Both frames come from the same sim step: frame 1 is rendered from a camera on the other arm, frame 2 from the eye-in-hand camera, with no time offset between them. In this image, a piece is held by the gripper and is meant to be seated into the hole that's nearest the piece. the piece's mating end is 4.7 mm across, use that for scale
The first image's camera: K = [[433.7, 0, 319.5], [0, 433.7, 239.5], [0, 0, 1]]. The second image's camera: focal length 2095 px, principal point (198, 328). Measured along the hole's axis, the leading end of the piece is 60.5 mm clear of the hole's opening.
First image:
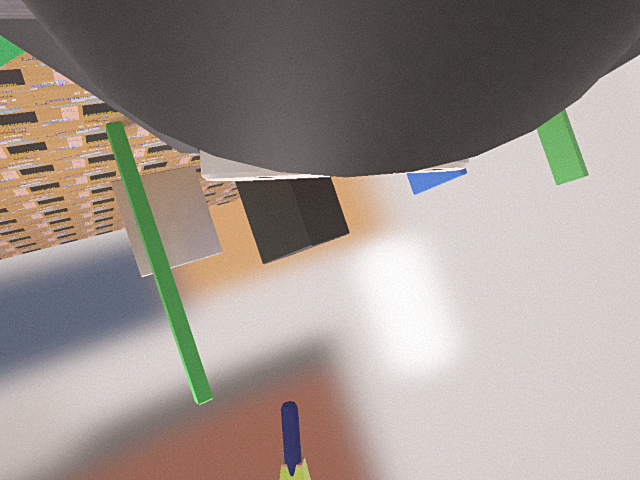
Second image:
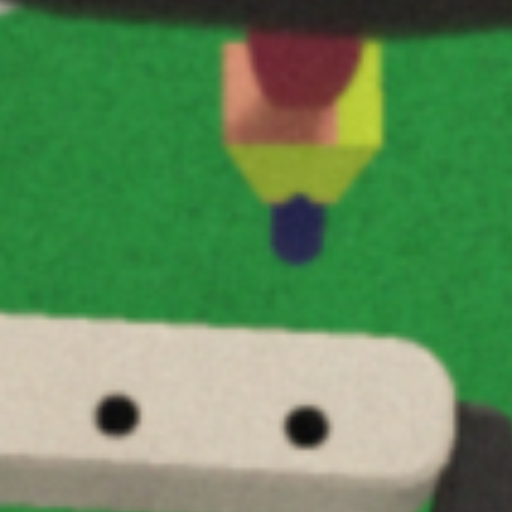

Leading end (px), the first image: (289, 403)
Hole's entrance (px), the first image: (264, 177)
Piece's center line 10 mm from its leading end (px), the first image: (291, 440)
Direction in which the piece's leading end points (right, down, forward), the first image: [-0.07, -1.00, -0.04]
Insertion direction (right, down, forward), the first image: [-0.04, -1.00, -0.09]
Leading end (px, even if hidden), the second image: (296, 244)
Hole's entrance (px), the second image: (306, 427)
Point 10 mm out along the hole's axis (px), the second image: (311, 401)
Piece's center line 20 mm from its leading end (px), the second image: (300, 159)
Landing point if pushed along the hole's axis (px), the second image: (271, 439)
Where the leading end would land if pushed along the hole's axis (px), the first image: (278, 176)
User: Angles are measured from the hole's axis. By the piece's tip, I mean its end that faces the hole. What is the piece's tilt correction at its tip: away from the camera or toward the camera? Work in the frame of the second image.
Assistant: The tip needs 3° toward the camera.
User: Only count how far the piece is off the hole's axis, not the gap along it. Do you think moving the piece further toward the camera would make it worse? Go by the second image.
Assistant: Yes
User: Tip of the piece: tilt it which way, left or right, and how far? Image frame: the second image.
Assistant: 2° to the left
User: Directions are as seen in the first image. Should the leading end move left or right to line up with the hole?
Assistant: Left
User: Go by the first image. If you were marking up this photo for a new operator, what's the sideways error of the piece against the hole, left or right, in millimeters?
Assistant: Right, 3.5 mm
